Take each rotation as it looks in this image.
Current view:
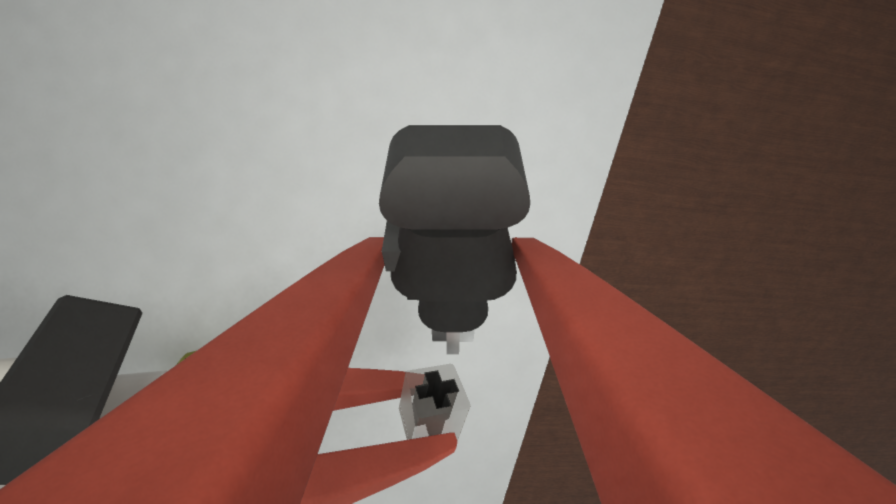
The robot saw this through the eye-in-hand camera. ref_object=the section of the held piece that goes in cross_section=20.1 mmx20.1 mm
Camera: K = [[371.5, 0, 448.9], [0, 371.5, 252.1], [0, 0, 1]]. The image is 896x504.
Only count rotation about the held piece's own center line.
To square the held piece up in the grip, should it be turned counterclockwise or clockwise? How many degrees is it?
0°
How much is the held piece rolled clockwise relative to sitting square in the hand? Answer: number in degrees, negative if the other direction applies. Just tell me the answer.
0
